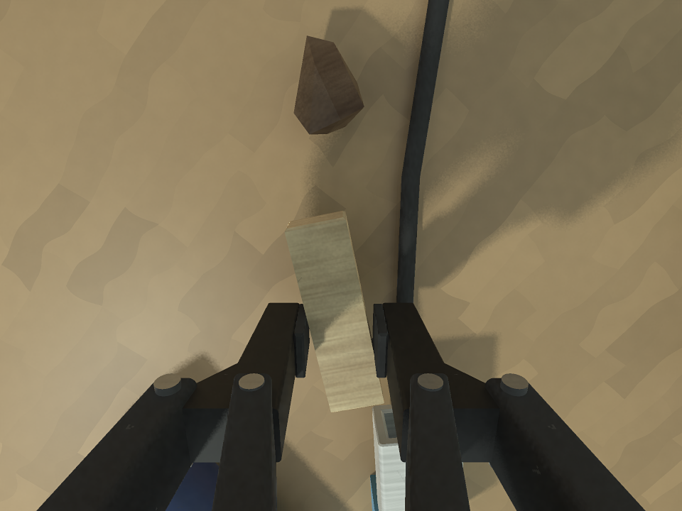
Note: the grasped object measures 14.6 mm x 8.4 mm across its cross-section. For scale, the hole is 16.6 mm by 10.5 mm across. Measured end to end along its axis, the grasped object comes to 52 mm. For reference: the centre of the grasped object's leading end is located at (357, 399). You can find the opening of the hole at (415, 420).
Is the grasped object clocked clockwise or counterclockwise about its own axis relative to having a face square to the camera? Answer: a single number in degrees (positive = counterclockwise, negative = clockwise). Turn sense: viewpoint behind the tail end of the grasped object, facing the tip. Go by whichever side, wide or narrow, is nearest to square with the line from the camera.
-6
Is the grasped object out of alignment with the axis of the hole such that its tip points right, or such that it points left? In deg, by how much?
Right, 8°
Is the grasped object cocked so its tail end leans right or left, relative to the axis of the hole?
Left
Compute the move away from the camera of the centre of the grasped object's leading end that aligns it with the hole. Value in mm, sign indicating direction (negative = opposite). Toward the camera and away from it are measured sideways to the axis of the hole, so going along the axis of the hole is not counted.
1.4
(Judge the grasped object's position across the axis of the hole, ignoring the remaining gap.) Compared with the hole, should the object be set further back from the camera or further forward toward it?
Further back
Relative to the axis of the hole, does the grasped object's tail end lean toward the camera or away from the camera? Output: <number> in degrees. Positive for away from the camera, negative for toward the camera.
-1
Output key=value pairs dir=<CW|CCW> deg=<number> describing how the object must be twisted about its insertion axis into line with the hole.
dir=CCW deg=2
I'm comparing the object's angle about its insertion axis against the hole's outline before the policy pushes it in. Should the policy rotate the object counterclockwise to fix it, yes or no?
Yes.
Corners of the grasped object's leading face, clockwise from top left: (333, 395), (379, 387), (382, 403), (333, 412)
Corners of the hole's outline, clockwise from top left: (383, 411), (439, 406), (449, 430), (388, 436)
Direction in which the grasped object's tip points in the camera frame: [0.20, 0.93, 0.31]
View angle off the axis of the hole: 51°
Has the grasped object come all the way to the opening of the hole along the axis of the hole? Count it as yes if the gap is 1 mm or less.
No
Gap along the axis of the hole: 8.4 mm
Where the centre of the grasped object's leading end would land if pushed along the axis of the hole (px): (359, 424)
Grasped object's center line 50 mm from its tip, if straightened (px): (345, 225)
